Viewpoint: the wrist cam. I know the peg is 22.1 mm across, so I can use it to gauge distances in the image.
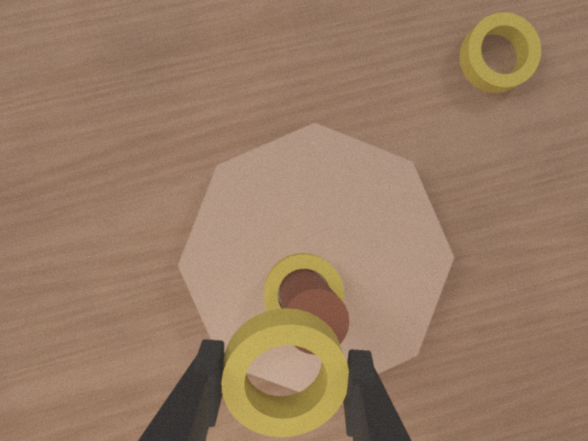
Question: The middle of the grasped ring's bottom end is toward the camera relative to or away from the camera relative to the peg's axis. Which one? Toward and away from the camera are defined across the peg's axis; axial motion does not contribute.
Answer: away

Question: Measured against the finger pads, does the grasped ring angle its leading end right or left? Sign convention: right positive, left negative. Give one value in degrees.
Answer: -7

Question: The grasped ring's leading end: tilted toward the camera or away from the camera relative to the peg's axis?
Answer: toward

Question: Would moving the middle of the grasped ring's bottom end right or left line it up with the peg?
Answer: right

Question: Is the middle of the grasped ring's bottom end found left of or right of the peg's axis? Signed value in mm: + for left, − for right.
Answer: +13.6

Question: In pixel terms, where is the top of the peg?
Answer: [316, 321]

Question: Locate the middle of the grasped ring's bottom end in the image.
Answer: [283, 362]

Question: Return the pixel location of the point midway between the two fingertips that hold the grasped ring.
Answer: [285, 369]

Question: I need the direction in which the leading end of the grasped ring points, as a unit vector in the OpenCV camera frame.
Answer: [-0.10, -0.25, 0.96]

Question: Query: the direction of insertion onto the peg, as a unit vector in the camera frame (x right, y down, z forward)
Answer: [-0.05, 0.00, 1.00]

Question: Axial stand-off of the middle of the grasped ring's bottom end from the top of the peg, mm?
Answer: Unclear when looking along the axis: probably 6 to 23 mm. A side view would settle it.

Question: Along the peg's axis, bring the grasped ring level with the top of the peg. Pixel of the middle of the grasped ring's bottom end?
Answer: [282, 353]
